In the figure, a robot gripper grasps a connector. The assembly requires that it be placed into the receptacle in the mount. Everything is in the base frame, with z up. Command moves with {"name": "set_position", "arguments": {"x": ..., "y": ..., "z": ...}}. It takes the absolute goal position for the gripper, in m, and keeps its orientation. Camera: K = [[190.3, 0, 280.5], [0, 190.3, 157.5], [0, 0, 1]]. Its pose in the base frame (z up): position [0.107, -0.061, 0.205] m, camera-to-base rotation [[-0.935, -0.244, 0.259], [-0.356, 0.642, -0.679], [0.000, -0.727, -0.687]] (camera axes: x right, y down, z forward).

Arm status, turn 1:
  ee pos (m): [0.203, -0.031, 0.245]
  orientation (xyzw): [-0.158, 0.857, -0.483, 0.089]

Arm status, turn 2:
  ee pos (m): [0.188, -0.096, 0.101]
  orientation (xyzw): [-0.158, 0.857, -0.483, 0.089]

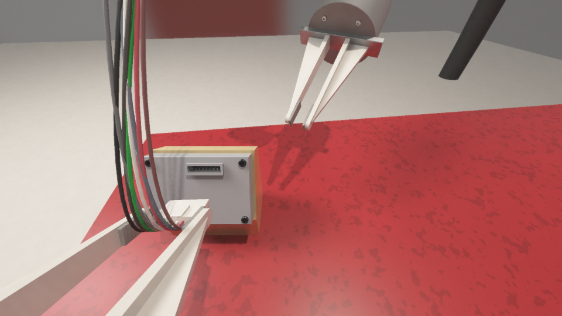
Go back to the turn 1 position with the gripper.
{"name": "set_position", "arguments": {"x": 0.203, "y": -0.031, "z": 0.245}}
